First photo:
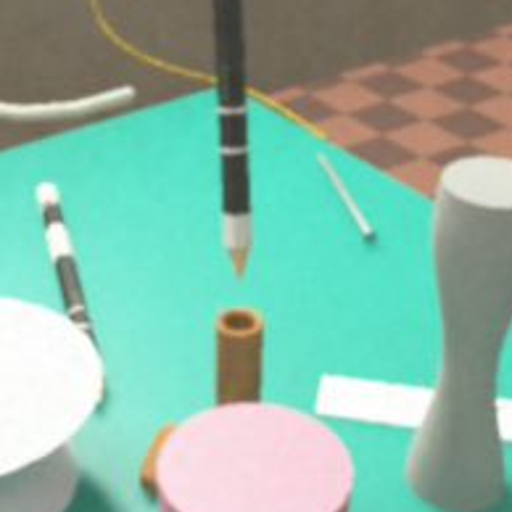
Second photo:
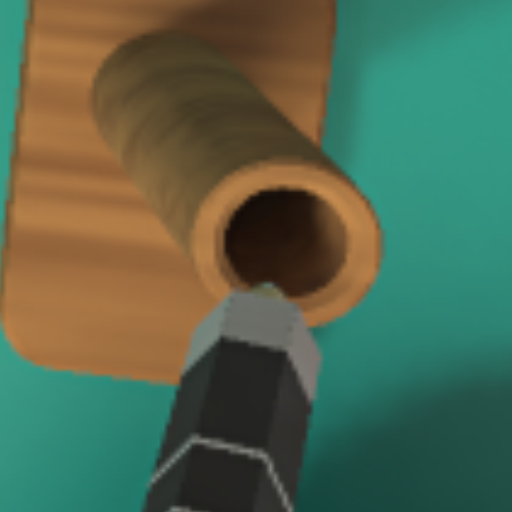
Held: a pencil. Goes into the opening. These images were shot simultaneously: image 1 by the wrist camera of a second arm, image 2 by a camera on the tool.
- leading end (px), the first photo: [240, 283]
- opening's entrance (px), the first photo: [239, 320]
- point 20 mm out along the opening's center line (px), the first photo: [241, 256]
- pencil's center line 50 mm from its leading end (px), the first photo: [232, 95]
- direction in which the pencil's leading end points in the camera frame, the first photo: [0.05, 0.97, 0.22]
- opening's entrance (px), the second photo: [288, 245]
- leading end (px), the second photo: [270, 287]
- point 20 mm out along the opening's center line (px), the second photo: [354, 324]
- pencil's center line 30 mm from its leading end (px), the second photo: [230, 457]
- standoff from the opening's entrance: 9.7 mm
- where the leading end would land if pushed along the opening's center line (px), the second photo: [241, 251]
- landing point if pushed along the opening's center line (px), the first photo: [239, 313]
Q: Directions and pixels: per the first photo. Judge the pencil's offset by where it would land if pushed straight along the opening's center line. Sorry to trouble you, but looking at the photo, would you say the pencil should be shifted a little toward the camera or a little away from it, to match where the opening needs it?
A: toward
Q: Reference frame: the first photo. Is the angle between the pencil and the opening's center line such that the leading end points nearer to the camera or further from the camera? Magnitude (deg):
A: nearer, 16°
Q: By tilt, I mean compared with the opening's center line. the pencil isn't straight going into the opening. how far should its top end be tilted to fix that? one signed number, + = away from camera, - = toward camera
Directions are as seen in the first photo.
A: -16°
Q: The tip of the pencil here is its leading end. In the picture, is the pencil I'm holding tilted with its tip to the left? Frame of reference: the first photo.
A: No
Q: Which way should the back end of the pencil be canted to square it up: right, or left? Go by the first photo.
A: It should be canted right.
